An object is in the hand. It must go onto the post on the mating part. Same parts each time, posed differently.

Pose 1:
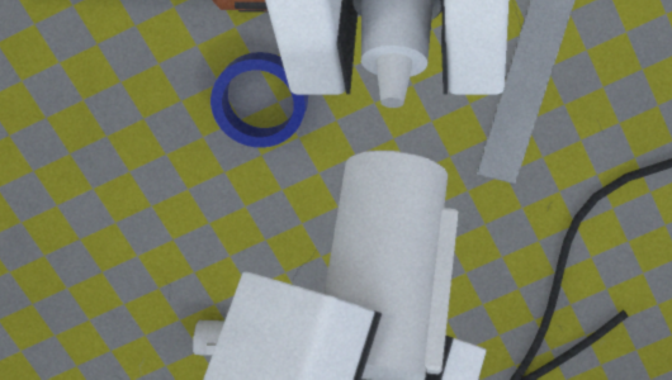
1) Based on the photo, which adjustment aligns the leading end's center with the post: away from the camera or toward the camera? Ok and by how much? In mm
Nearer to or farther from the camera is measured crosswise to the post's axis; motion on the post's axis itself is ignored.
Toward, 1.4 mm
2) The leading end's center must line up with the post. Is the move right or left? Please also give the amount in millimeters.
Left, 1.3 mm
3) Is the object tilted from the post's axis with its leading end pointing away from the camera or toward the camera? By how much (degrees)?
Toward, 3.0 degrees
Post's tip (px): (392, 102)
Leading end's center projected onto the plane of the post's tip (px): (399, 107)
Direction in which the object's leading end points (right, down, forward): [0.09, -0.90, 0.43]

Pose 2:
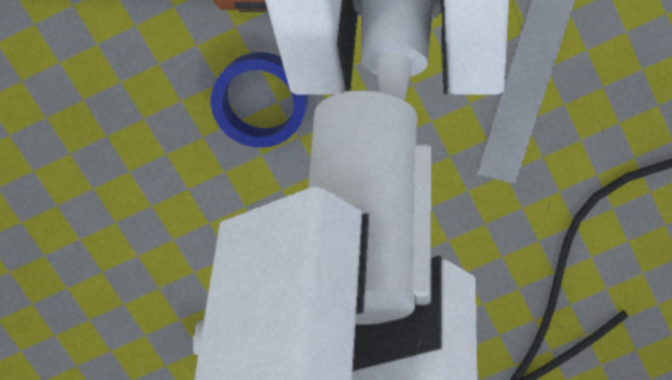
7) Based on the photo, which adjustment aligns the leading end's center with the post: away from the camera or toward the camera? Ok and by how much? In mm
Away, 1.4 mm
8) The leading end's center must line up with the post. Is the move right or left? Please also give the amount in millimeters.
Right, 4.1 mm
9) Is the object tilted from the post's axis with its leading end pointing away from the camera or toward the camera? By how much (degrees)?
Away, 3.2 degrees
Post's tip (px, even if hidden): (392, 102)
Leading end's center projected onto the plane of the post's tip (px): (367, 97)
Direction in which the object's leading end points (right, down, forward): [-0.02, -0.85, 0.52]

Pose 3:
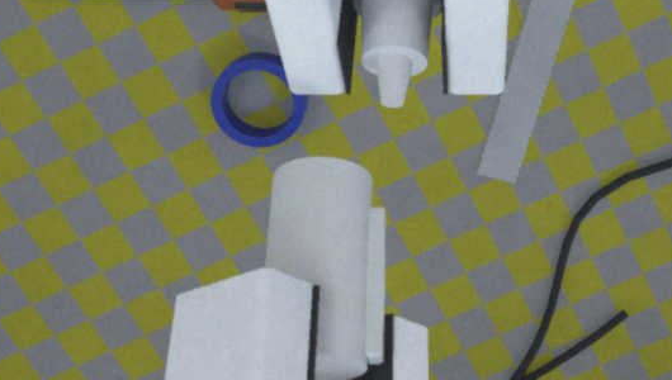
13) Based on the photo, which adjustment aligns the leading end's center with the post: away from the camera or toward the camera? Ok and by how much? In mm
Toward, 9.8 mm
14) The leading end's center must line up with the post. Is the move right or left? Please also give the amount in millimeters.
Right, 10.4 mm
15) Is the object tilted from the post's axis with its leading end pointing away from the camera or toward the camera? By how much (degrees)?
Away, 4.3 degrees
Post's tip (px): (392, 102)
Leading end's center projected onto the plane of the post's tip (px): (327, 124)
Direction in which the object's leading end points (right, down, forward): [-0.03, -0.85, 0.53]

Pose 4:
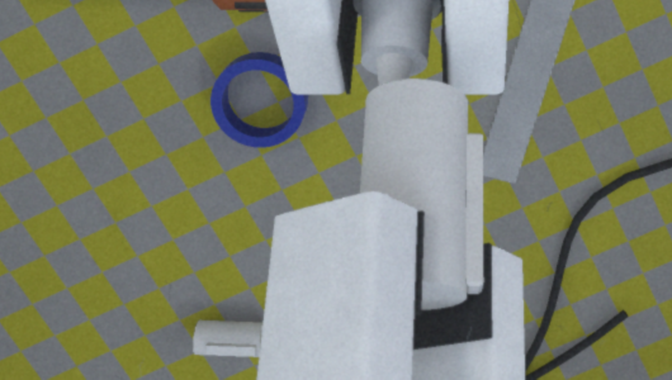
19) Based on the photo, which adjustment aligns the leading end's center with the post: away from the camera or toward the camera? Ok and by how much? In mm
Away, 3.2 mm
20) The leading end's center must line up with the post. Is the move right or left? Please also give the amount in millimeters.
Left, 4.0 mm
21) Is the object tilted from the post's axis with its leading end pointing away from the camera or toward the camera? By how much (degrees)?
0.0 degrees
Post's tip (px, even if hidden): (392, 102)
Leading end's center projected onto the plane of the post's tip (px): (417, 94)
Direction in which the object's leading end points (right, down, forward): [0.00, -0.88, 0.47]

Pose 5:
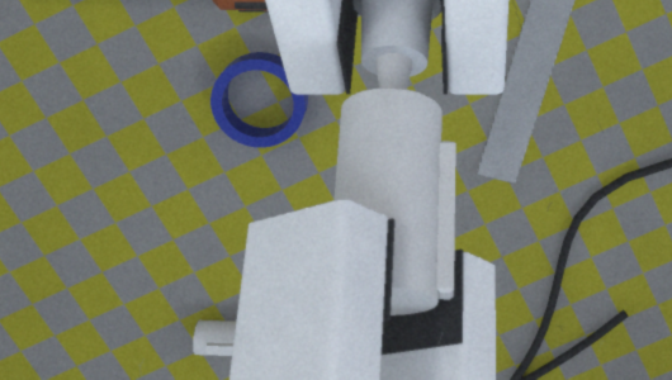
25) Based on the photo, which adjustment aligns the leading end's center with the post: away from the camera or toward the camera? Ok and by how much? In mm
0.0 mm
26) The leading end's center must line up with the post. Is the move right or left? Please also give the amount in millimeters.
0.0 mm
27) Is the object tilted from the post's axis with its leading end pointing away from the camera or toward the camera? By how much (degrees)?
0.0 degrees
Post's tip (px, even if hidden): (392, 102)
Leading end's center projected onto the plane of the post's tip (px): (392, 102)
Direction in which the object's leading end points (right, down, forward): [0.00, -0.88, 0.47]

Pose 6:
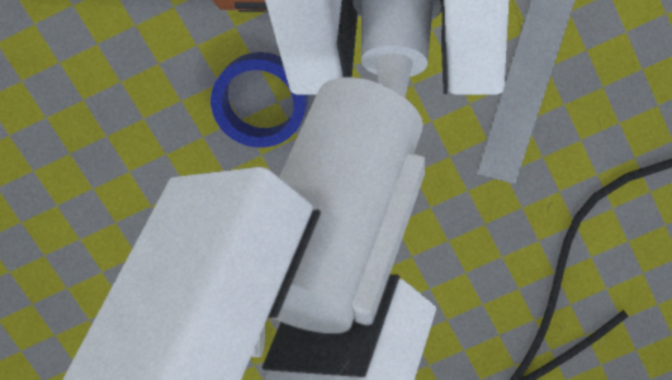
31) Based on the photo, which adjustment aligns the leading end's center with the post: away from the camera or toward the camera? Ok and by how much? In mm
Away, 11.8 mm
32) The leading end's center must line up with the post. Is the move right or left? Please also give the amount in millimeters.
Right, 3.2 mm
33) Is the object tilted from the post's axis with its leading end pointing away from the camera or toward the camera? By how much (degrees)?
Away, 5.4 degrees
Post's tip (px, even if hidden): (392, 102)
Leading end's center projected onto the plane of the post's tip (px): (373, 66)
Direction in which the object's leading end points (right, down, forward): [0.27, -0.79, 0.56]

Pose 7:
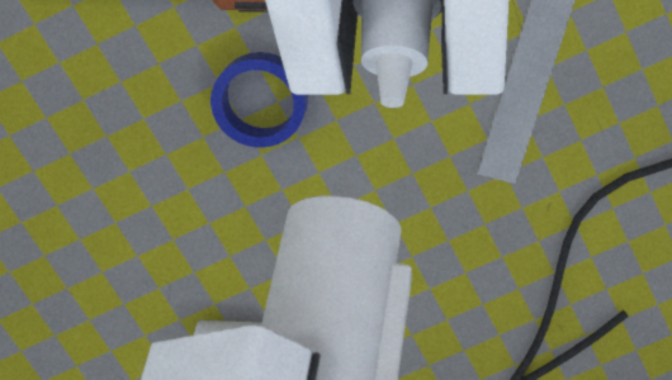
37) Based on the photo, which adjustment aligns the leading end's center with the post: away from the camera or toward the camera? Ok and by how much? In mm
Away, 8.2 mm
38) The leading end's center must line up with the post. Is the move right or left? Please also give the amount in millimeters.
Right, 6.0 mm
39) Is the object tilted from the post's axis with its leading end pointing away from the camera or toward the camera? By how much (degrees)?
Away, 6.5 degrees
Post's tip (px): (392, 102)
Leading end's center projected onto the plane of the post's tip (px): (355, 76)
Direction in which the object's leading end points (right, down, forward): [0.09, -0.81, 0.58]
